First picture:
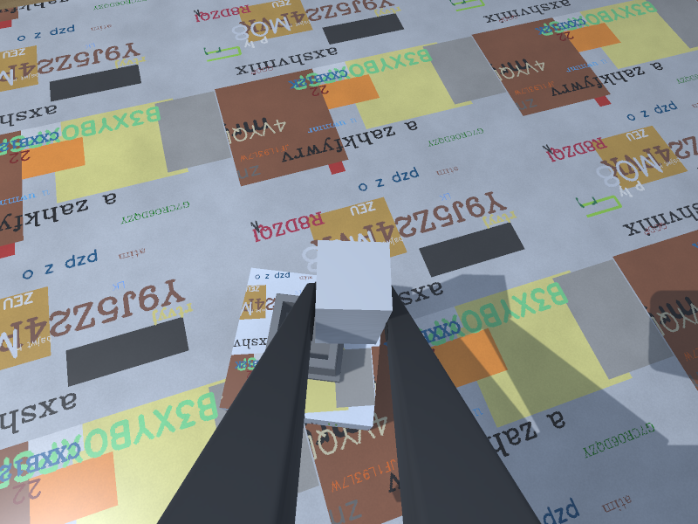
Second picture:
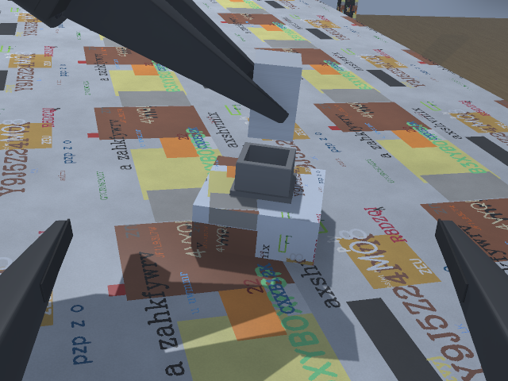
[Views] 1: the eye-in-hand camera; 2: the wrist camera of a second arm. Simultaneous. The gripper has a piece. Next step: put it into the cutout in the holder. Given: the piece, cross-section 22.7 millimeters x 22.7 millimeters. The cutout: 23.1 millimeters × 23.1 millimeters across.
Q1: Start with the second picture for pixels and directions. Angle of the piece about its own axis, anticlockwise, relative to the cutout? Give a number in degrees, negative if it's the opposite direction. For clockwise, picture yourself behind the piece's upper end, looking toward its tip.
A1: 7
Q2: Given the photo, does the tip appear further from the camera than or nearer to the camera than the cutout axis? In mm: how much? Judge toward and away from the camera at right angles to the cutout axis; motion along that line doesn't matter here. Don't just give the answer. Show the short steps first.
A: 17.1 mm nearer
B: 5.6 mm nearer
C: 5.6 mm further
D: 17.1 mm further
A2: The second picture: tip at [270, 130], cutout at [267, 155]
The first picture: tip at [345, 314], cutout at [304, 329]
Let g be the gap along the axis, d the offset away from the second picture's camera, and s the offset to the right in the second picture
s ≈ 0.3 mm
In the second picture it looks 12.9 mm out along the axis: 0.92 g + 0.4 d = 12.9
In the first picture it looks 16.5 mm across the axis (right is positive): -0.96 d + 0.28 s = 16.5
Solving: g = 21.5 mm, d = -17.1 mm
Answer: A
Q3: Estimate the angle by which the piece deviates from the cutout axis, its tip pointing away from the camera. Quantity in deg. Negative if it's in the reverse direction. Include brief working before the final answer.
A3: Tip at [270, 130]
30 mm back along its center line: [276, 74]
If it were straight, that would be at [276, 73]
The difference has a component of 0.8 px nearer to the camera
At about 0.57 px/mm, that's 0.8 / 0.57 = 1.4 mm
Its upper end leans asin(1.4 / 30) = 3° that way, so its tip points further from the camera
Answer: 3
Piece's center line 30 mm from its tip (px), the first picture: [351, 284]
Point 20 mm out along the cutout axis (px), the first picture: [301, 315]
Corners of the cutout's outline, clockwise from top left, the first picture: [282, 301], [335, 307], [328, 359], [273, 353]
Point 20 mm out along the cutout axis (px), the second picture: [270, 121]
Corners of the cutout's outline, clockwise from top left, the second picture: [250, 144], [289, 150], [285, 166], [243, 160]
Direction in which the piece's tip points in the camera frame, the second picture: [-0.09, 0.87, 0.49]
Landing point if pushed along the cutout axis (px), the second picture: [266, 167]
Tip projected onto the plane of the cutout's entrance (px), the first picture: [344, 330]
